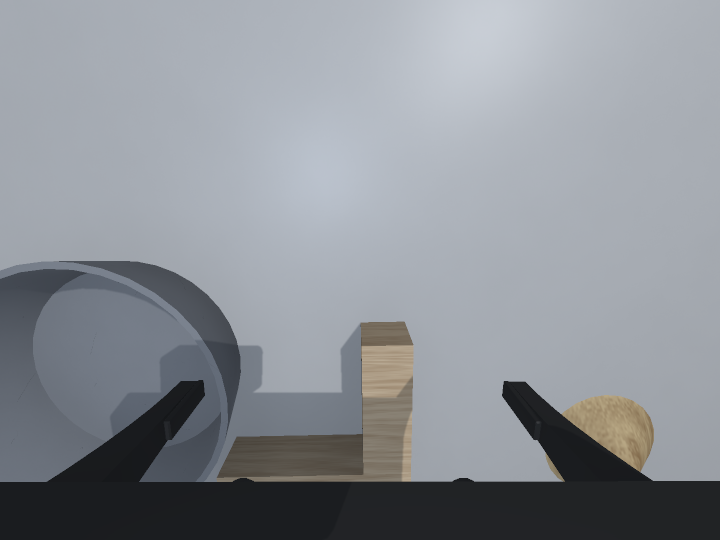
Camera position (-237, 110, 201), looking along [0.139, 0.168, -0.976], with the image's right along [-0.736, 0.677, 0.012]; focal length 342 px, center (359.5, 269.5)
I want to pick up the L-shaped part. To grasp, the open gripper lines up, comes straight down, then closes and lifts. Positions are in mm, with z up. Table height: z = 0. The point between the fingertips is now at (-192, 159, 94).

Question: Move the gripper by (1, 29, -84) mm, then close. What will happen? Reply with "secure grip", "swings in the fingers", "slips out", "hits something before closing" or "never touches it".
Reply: secure grip

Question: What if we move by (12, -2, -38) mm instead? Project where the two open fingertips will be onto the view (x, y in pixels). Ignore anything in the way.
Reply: (219, 354) and (445, 355)

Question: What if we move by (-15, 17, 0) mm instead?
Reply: (270, 392) and (564, 393)

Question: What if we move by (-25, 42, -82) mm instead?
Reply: (346, 332) and (520, 333)

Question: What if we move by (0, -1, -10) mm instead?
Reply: (214, 371) and (488, 371)
